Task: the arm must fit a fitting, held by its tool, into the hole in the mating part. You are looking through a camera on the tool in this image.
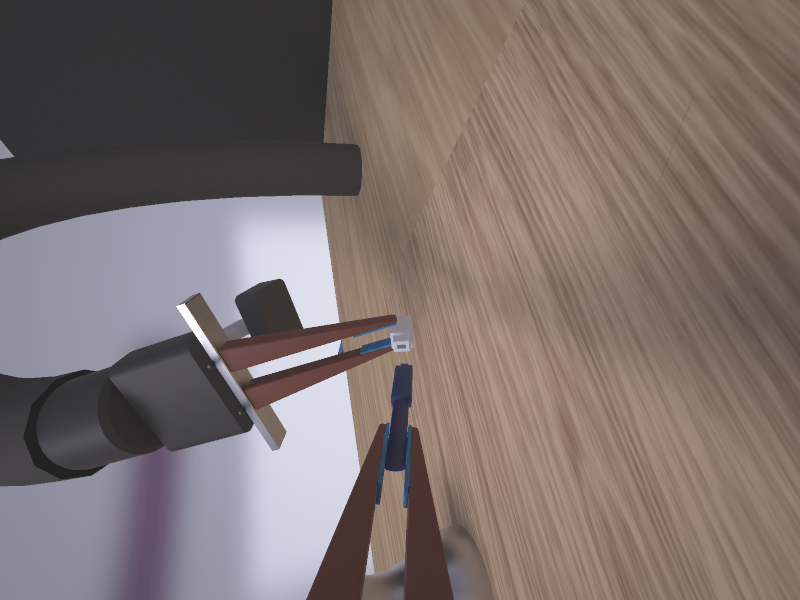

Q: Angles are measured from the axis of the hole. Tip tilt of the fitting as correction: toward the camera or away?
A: As correction, the tip should be tilted 8° toward the camera.
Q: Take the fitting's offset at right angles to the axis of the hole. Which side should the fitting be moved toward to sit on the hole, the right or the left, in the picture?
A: left
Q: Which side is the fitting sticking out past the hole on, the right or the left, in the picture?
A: right
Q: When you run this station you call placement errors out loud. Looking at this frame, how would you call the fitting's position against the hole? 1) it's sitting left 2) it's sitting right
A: 2
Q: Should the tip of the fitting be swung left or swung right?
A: It should be swung left.
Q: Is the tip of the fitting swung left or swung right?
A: It's swung right.
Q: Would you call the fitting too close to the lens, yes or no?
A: No
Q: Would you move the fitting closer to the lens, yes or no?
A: Yes
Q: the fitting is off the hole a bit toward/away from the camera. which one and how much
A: away, 5 mm
